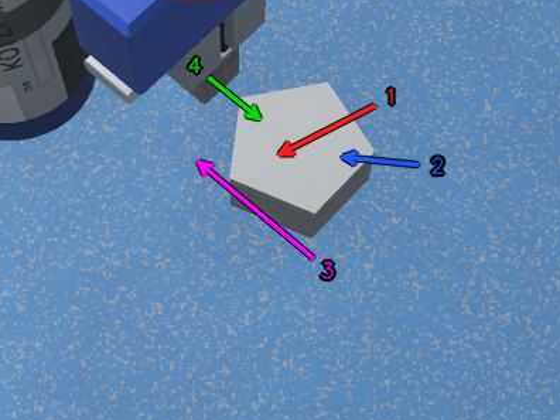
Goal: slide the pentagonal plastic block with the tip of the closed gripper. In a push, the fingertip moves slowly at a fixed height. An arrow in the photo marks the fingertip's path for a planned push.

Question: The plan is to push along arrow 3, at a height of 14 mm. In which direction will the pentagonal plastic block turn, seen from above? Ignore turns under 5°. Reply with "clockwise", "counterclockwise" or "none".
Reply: clockwise
